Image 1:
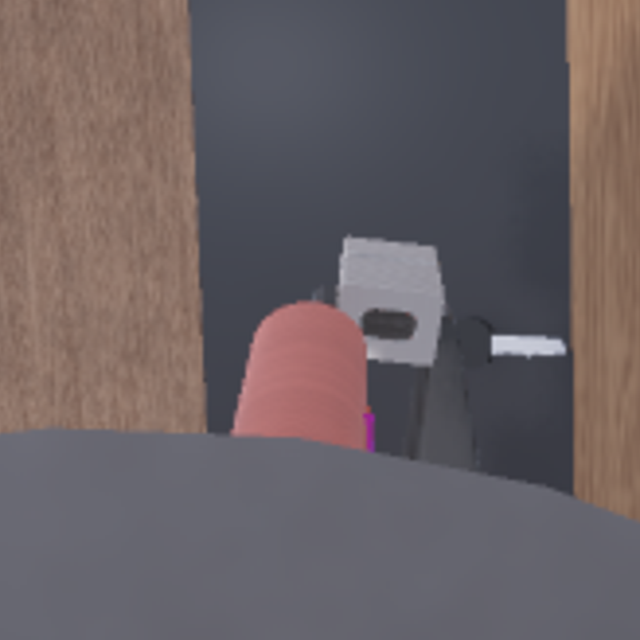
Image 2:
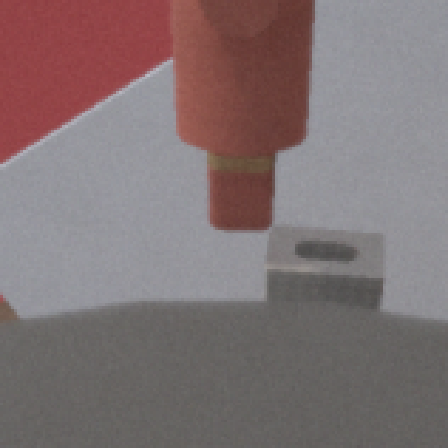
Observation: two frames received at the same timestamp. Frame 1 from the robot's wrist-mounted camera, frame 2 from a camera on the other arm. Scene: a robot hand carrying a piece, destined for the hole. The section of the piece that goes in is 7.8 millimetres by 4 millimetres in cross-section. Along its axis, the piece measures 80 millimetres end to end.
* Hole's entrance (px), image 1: [388, 325]
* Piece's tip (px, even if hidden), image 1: [313, 319]
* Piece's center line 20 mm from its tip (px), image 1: [306, 376]
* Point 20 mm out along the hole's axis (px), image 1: [391, 382]
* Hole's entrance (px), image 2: [325, 250]
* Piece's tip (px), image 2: [240, 222]
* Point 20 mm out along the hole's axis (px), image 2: [339, 89]
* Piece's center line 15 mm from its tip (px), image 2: [242, 102]
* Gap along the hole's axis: 2.5 mm
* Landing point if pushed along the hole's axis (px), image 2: [240, 241]
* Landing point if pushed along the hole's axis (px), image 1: [314, 313]

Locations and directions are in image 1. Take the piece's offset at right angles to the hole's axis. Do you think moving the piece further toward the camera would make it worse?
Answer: Yes

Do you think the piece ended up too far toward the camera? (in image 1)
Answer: Yes

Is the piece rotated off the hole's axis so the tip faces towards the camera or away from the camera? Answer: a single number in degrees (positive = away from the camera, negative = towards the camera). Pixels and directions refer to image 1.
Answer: 0

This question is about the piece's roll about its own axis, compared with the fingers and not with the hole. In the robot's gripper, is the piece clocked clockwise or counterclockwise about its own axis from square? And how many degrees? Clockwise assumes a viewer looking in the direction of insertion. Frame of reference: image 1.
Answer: 5° counterclockwise
